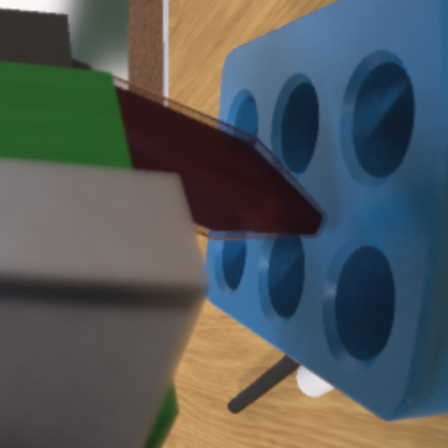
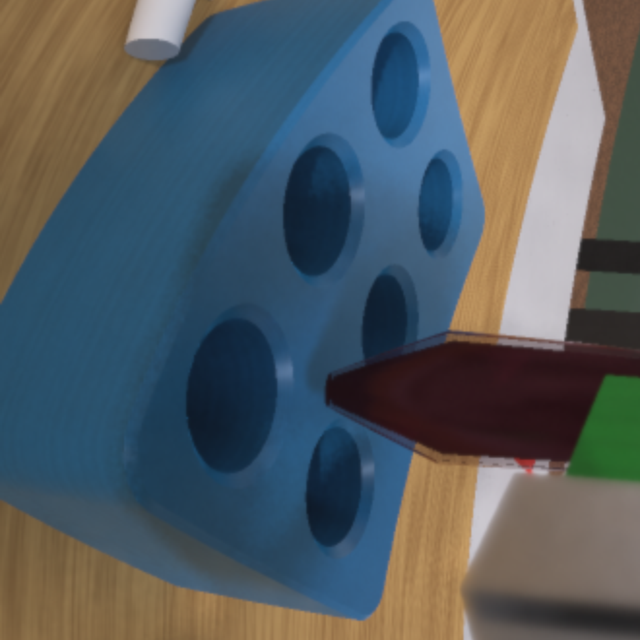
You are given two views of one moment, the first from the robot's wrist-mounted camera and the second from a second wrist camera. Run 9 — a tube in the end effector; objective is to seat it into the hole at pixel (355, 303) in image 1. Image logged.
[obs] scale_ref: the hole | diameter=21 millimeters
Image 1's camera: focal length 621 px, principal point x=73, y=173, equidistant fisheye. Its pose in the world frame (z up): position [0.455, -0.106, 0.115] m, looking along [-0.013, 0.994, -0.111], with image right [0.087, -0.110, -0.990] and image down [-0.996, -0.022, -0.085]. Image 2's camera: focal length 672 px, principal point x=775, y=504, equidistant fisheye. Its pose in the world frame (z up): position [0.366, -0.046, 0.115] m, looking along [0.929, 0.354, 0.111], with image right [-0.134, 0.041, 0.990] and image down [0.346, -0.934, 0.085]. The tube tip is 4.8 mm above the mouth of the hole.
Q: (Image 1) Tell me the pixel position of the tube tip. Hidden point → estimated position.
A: x=320, y=225

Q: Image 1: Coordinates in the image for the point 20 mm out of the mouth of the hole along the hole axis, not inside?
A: x=256, y=302

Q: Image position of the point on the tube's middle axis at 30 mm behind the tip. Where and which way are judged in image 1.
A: x=175, y=163

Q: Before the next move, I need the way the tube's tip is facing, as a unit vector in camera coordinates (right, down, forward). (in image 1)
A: [0.92, 0.39, -0.04]

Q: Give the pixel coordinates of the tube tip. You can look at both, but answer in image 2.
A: x=328, y=389

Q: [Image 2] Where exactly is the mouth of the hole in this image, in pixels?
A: x=244, y=396

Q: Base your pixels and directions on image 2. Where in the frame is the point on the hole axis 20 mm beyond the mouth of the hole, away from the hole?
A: x=363, y=401

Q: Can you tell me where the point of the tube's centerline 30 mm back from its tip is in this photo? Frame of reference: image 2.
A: x=515, y=402

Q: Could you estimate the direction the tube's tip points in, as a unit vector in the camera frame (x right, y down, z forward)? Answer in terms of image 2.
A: [-0.90, -0.05, -0.44]

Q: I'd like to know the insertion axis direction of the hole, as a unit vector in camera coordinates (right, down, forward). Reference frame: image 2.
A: [-0.99, -0.09, -0.11]

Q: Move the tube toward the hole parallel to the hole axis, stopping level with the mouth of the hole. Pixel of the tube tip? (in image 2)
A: x=304, y=388

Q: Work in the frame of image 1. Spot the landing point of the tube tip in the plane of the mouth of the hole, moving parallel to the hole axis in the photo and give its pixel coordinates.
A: x=341, y=226

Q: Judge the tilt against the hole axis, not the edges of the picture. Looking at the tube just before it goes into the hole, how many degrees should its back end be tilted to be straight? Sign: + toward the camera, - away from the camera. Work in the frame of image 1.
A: +6°

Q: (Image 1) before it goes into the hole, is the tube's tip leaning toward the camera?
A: yes

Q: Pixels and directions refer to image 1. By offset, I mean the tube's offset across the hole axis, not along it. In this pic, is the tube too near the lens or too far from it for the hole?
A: Too far

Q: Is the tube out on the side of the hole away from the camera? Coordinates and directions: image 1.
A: Yes

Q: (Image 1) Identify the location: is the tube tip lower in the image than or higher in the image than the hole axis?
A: Higher

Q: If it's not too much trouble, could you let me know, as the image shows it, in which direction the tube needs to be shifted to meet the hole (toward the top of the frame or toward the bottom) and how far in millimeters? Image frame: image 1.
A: Toward the bottom of the frame, 14 mm

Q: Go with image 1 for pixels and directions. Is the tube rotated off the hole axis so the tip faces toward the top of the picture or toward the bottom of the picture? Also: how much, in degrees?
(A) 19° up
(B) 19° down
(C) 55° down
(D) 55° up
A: B

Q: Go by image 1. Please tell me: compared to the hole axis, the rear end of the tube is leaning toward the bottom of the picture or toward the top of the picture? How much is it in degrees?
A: Up, 19°

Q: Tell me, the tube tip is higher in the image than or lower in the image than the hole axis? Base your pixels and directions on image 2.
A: Higher

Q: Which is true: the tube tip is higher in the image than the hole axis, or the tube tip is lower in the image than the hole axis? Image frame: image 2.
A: Higher
